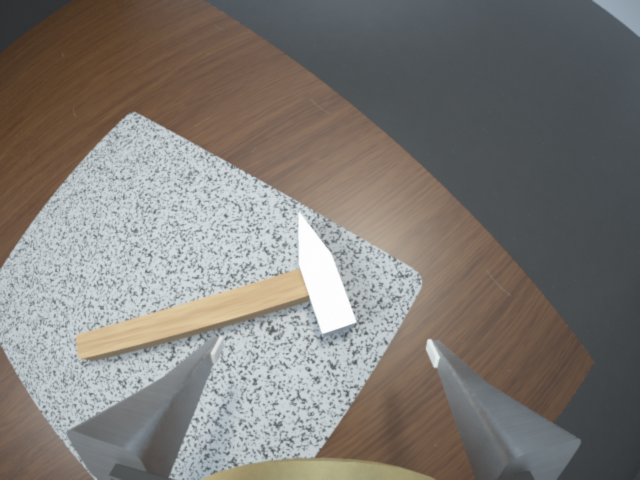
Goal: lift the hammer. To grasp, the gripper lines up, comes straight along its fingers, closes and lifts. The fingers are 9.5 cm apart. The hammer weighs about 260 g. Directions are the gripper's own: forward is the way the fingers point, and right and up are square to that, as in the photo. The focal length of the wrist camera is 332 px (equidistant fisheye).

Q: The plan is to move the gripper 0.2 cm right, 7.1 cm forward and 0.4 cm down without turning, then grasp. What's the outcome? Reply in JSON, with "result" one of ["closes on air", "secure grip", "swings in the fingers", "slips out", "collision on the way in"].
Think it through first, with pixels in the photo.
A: Open fingertips: (257, 287) and (401, 289)
Their height above the table: 1.0 cm
Way in: a finger hits the hammer at (253, 296).
Answer: {"result": "collision on the way in"}
